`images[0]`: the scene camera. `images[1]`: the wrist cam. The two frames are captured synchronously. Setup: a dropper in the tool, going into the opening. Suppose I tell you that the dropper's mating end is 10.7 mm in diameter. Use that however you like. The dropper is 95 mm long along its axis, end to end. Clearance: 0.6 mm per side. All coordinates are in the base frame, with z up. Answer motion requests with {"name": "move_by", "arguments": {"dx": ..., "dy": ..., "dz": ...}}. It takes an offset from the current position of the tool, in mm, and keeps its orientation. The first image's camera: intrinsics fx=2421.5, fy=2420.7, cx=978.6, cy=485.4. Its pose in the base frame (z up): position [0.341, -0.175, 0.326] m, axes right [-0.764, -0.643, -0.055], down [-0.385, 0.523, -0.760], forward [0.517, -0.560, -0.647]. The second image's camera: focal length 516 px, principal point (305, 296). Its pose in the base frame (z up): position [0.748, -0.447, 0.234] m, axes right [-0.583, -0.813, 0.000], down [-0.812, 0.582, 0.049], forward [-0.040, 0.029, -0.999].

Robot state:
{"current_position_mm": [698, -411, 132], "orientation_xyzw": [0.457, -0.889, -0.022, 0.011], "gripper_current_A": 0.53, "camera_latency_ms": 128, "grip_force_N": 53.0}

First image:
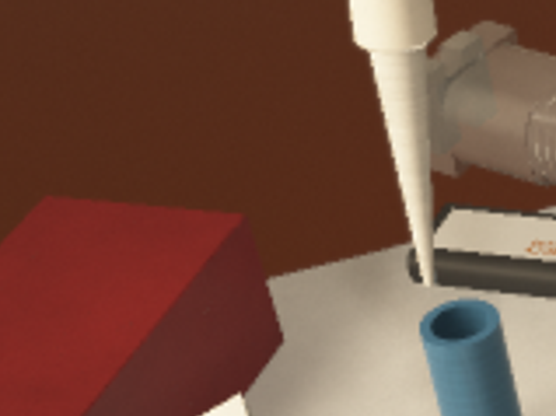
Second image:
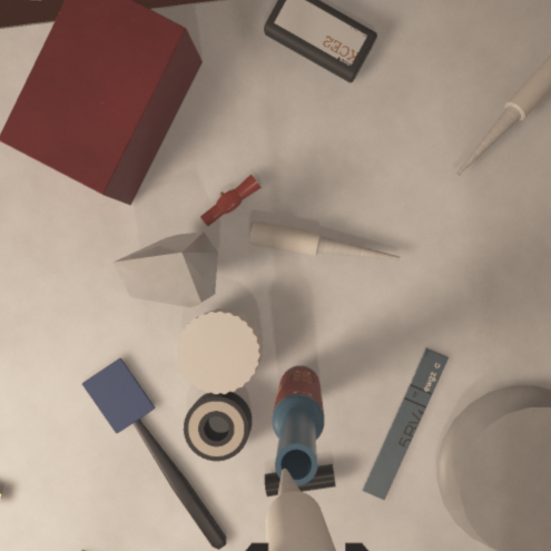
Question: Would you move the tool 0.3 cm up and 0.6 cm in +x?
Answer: {"name": "move_by", "arguments": {"dx": 6, "dy": 0, "dz": 3}}
